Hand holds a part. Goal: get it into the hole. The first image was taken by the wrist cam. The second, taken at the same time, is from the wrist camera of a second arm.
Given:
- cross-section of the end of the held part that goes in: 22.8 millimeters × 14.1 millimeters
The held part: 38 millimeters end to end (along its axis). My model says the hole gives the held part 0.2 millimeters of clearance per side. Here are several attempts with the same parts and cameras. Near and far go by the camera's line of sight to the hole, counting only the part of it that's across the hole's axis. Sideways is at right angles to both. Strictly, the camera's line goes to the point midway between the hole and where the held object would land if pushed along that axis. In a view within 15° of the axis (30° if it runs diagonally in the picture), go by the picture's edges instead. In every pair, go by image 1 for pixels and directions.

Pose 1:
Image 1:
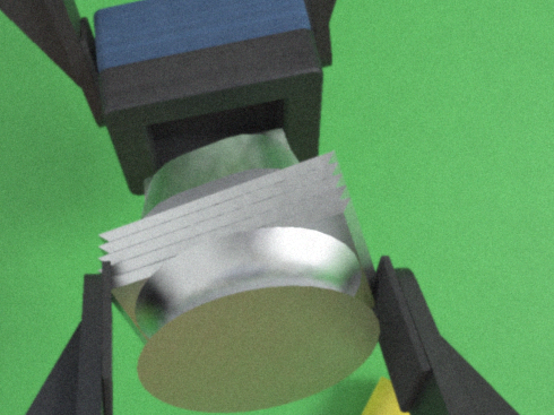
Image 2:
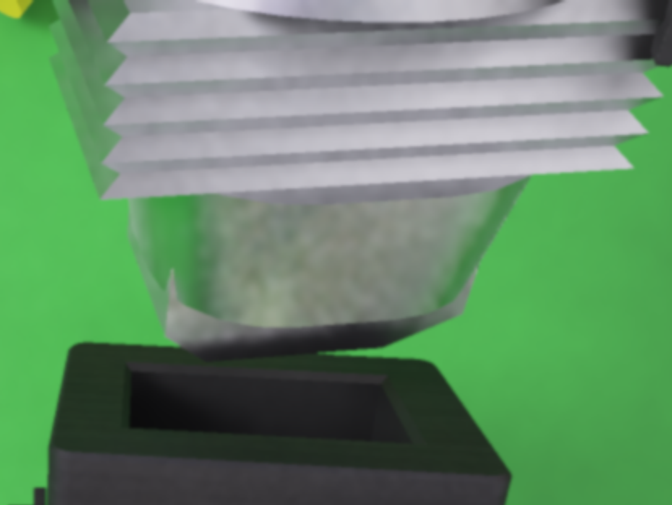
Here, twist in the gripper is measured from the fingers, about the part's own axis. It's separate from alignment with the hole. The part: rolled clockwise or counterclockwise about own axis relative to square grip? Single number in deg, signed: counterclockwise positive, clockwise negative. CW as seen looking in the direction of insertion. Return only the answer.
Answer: 24.9
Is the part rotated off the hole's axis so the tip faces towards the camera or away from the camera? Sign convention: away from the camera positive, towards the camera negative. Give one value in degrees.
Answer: 16.9
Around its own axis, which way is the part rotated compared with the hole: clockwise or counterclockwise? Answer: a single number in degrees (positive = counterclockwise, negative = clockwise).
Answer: 13.3

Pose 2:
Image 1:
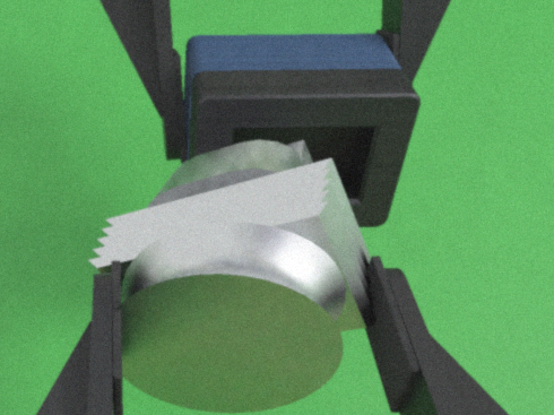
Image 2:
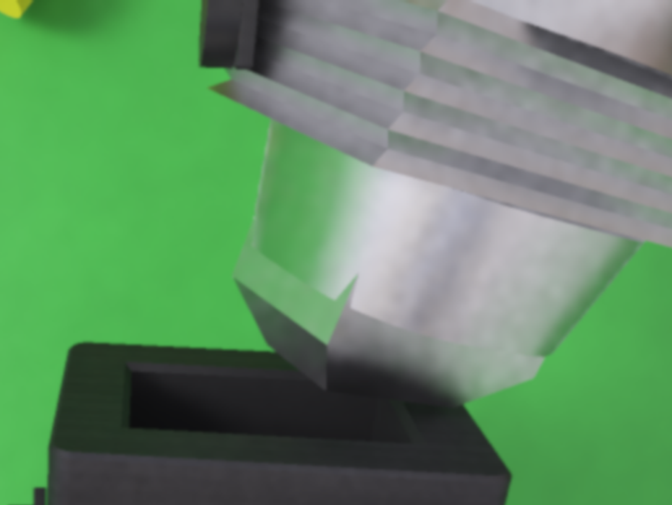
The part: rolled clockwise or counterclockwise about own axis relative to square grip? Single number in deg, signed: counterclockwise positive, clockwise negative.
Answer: 27.7
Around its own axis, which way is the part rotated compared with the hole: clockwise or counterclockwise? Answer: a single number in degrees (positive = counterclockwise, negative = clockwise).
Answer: 27.5
